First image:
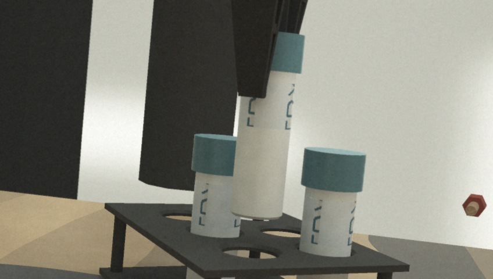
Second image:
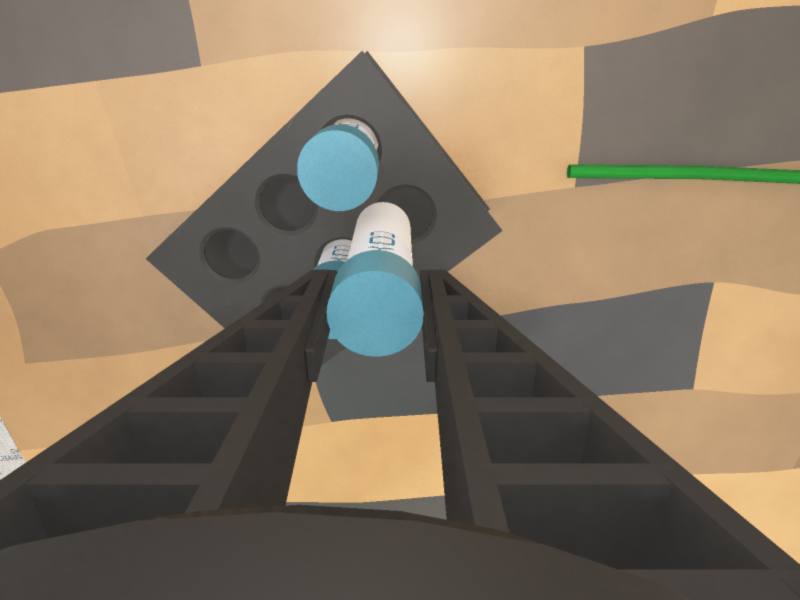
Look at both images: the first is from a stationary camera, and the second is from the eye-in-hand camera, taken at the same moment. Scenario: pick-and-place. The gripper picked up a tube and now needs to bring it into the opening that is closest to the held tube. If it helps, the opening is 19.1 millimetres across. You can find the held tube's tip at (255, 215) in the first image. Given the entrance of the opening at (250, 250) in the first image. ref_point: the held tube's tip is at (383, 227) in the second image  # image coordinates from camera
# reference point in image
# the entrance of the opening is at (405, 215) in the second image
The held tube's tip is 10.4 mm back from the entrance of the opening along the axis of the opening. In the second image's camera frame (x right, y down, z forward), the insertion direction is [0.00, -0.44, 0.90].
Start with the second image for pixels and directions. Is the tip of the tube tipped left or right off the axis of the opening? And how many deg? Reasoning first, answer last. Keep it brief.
Tip at (383, 227)
50 mm back along its center line: (377, 293)
If it were straight, that would be at (377, 293)
The difference has a component of 0.0 px right
At about 4.2 px/mm, that's 0.0 / 4.2 = 0.0 mm
Its rear end leans asin(0.0 / 50) = 0° that way
Answer: 0 degrees

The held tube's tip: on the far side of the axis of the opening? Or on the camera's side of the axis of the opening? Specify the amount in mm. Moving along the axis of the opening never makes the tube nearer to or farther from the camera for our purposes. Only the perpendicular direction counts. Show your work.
The second image: tip at (383, 227), opening at (405, 215)
The first image: tip at (255, 215), opening at (250, 250)
Let g be the gap along the axis, d the offset away from the second image's camera, and s the offset to the right in the second image
s ≈ -7.3 mm
In the second image it looks 3.7 mm out along the axis: 0.29 g + 0.96 d + 0.07 s = 3.7
In the first image it looks 11.8 mm out along the axis: 0.98 g + 0.05 d - 0.21 s = 11.8
Solving: g = 10.4 mm, d = 1.2 mm
Answer: Far side, 1.2 mm

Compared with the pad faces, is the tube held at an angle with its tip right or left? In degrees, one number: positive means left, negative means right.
0
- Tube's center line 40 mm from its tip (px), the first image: (267, 96)
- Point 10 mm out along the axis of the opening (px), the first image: (253, 220)
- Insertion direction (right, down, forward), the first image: [-0.10, 0.99, 0.08]
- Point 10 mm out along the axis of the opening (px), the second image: (405, 224)
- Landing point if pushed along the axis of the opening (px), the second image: (384, 218)
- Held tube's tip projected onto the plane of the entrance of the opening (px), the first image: (252, 245)
